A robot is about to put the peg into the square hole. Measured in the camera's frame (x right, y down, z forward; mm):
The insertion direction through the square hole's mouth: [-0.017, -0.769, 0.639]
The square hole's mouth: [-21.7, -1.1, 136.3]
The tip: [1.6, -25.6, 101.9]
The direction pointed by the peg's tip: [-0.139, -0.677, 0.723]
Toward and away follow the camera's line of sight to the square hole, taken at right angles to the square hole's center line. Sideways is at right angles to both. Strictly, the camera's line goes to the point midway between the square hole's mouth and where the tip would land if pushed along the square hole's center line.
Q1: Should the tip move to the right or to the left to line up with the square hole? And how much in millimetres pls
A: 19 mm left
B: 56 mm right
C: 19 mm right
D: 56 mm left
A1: A
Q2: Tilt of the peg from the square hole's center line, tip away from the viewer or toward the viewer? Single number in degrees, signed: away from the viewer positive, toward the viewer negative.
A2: 8
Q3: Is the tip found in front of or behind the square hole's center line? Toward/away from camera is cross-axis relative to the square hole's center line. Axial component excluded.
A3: in front
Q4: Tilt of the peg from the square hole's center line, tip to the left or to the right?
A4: left
